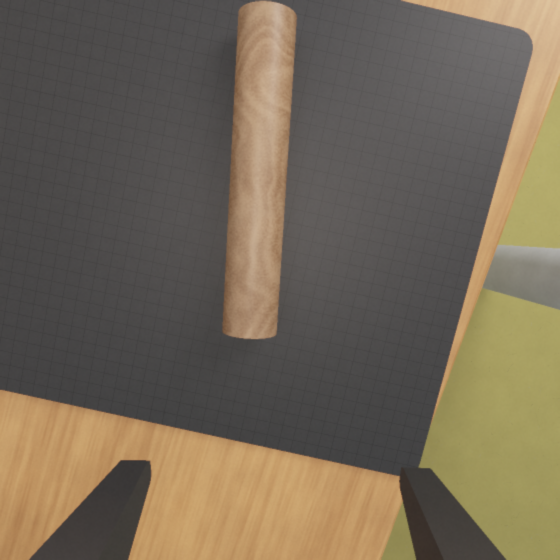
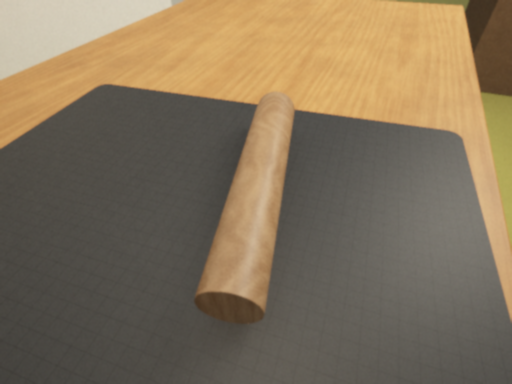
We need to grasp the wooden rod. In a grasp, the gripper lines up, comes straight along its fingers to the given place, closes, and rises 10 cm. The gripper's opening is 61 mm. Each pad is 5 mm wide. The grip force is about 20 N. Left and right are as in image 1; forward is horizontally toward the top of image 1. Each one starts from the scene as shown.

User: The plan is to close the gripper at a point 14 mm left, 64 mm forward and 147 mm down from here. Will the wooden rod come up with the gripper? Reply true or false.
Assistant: false

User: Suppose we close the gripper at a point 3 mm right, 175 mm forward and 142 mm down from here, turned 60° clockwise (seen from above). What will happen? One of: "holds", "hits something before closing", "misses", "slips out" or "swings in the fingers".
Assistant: misses

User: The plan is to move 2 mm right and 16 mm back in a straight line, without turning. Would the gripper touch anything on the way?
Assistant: No.

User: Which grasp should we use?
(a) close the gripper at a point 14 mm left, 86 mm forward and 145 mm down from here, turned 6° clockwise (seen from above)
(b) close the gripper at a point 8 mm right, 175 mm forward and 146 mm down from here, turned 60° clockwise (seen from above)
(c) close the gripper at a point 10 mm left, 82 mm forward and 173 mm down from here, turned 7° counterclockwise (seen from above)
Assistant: (c)

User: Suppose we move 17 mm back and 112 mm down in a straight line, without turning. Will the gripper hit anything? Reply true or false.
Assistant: false
